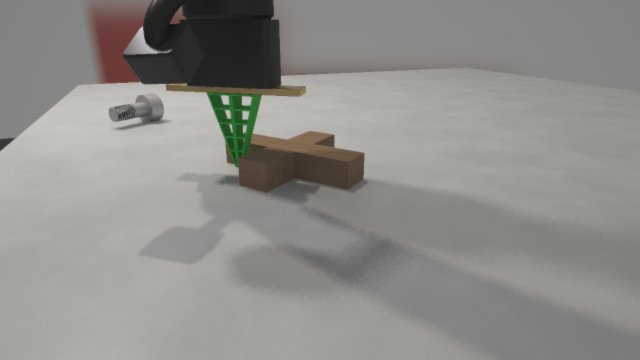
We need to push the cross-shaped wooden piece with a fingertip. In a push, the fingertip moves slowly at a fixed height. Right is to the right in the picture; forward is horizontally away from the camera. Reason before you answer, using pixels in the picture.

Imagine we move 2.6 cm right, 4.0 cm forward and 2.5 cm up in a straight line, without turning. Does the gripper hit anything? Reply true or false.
Path of the gripper's tip: (240, 166) to (272, 128)
Height above the table: 0.8 cm to 3.3 cm
After 1.5 cm, a finger hits the cross-shaped wooden piece at (256, 144).
Answer: true
